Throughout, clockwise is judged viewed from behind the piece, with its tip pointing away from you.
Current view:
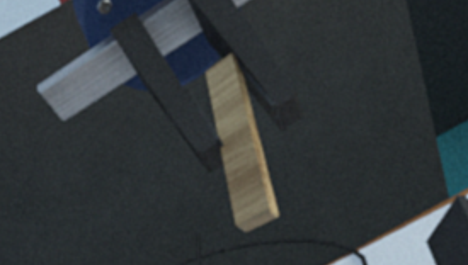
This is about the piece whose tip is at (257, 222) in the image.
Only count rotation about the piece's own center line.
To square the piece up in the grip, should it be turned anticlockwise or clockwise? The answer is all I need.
Anticlockwise
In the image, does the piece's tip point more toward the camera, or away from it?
Toward
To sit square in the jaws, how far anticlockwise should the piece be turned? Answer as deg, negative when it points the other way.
+15
